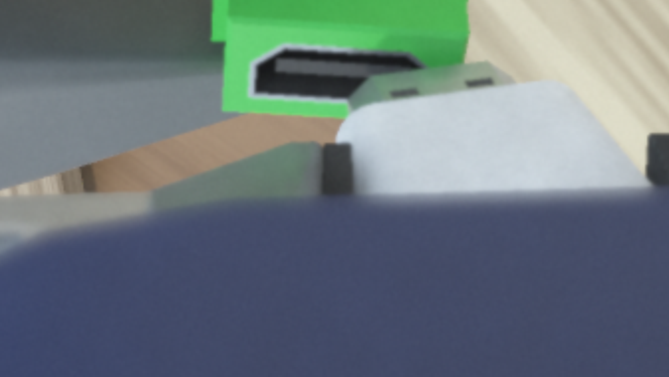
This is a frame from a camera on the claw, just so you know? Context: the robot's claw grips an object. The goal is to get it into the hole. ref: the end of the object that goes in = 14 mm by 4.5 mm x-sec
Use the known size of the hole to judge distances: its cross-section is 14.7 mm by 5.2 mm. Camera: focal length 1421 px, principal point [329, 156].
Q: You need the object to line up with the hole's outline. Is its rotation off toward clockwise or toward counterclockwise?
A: It's off toward counterclockwise.
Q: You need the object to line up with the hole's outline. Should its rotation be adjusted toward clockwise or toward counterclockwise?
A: It should be adjusted toward clockwise.
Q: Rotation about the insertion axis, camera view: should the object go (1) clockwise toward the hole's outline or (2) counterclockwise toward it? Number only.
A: 1
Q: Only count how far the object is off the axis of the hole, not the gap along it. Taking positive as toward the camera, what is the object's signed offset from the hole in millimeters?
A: -0.9 mm
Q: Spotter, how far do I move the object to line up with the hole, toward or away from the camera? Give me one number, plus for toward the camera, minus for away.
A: +0.9 mm
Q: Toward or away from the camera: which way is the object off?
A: Away from the camera
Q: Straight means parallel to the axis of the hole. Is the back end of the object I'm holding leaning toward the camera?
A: Yes.
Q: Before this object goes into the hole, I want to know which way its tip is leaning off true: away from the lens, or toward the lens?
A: Away from the lens
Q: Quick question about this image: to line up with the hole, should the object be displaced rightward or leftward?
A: It should be displaced leftward.
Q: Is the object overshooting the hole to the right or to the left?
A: right
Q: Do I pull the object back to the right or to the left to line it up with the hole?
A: left
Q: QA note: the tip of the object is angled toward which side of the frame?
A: Left
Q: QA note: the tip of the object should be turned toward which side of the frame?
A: Right
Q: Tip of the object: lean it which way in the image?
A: Right
